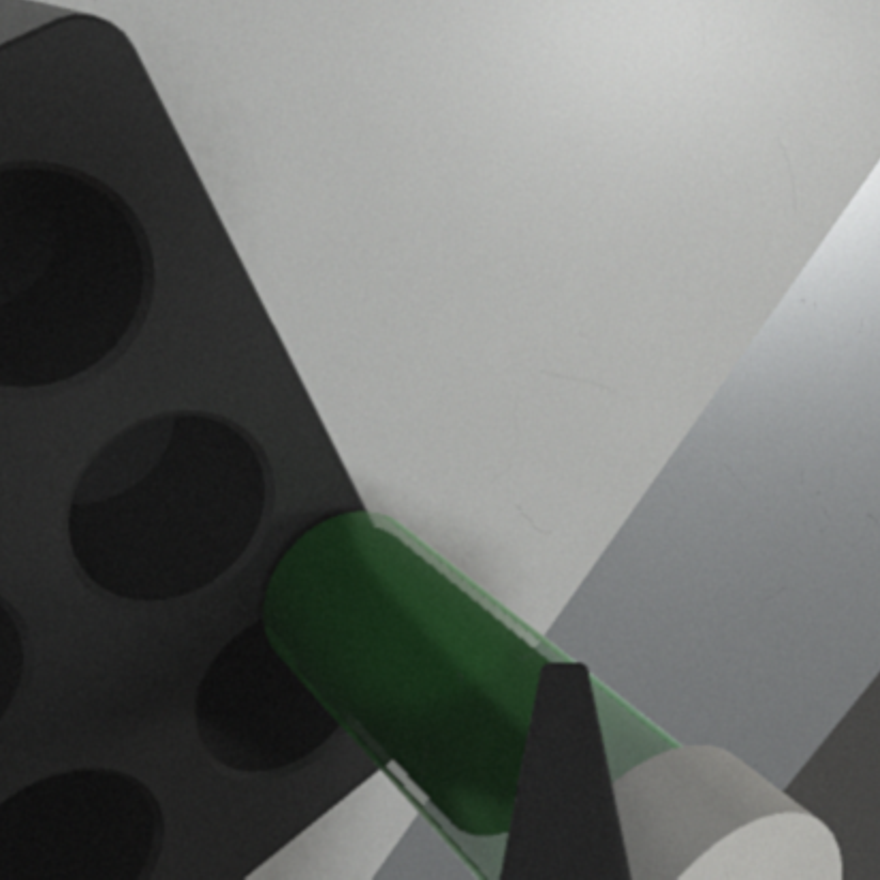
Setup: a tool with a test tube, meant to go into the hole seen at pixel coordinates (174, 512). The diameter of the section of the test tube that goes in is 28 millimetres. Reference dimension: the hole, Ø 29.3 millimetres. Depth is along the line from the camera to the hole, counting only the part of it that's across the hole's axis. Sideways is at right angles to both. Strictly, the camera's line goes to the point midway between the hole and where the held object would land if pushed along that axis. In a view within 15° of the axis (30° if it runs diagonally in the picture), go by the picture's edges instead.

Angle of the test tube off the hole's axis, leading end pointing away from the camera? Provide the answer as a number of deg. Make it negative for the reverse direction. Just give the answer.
0
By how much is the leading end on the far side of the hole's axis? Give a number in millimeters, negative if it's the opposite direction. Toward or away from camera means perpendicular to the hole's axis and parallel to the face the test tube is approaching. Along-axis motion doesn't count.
30.2
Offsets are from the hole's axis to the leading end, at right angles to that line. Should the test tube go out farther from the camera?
No
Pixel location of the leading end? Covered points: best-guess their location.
[343, 590]
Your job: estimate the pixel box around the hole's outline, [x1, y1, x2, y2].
[71, 417, 267, 604]
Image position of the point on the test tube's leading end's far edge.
[385, 632]
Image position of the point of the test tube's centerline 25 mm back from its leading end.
[420, 663]
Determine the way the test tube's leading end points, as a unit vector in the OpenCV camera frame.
[-0.59, -0.29, 0.76]
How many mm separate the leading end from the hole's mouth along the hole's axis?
3.3 mm
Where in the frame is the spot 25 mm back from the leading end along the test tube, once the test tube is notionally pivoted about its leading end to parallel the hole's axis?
[421, 662]
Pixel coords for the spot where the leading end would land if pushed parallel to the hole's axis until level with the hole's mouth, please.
[334, 581]
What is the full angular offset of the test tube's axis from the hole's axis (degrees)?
0
